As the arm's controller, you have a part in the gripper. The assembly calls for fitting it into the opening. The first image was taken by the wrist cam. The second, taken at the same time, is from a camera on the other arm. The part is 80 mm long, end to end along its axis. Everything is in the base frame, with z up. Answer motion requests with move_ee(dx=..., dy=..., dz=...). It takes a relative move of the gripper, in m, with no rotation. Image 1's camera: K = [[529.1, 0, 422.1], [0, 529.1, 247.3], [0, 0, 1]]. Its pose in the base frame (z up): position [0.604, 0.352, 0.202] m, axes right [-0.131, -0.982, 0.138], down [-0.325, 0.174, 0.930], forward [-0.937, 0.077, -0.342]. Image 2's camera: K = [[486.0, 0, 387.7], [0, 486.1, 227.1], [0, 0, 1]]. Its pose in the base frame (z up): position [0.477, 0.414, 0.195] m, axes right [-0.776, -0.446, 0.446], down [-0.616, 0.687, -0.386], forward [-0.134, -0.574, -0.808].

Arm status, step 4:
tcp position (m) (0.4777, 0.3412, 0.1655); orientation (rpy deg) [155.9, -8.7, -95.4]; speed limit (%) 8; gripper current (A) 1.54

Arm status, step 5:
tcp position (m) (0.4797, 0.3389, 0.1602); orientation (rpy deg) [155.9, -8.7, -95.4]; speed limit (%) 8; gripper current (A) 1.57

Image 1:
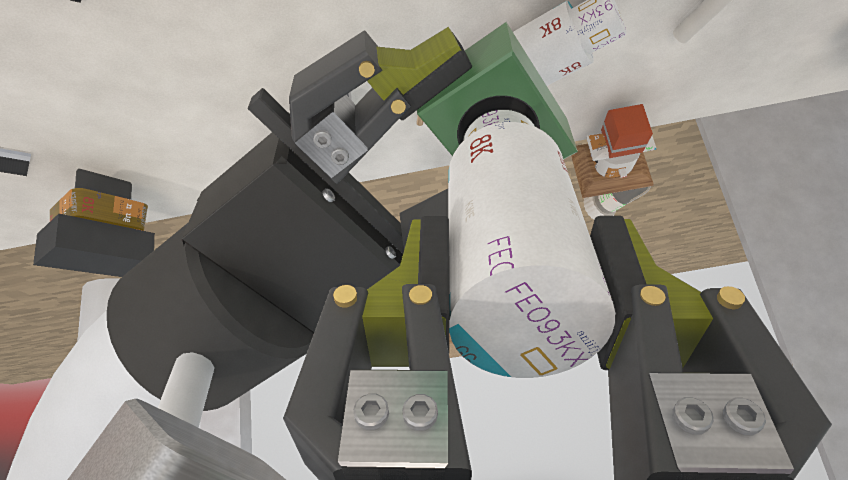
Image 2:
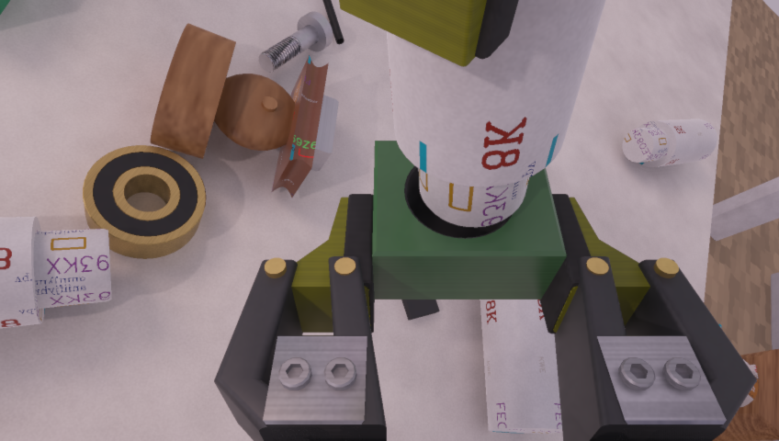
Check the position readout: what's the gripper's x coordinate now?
0.4797
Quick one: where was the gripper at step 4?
(0.4777, 0.3412, 0.1655)
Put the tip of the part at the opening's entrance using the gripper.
move_ee(dx=0.0009, dy=0.0001, dz=-0.0033)
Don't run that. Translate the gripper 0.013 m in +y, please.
move_ee(dx=0.0000, dy=0.0130, dz=0.0000)
